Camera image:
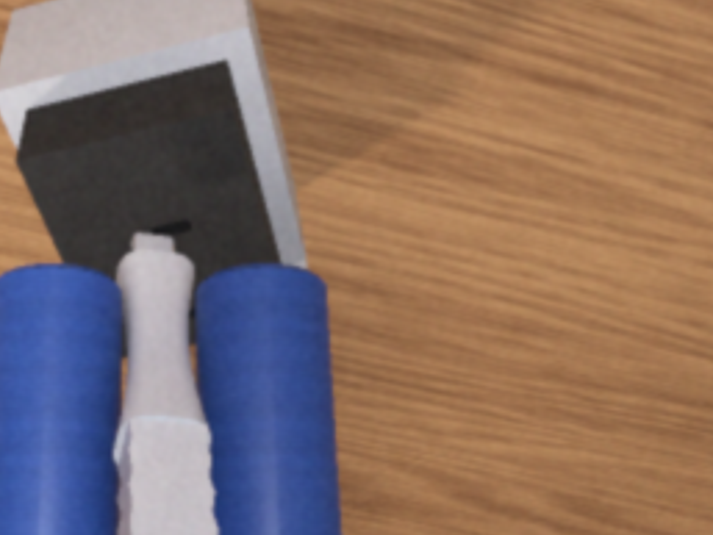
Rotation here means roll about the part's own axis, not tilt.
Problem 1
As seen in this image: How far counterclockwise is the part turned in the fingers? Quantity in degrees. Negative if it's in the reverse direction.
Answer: -10
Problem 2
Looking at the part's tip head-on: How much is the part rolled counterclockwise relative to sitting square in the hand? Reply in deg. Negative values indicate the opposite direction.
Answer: 10
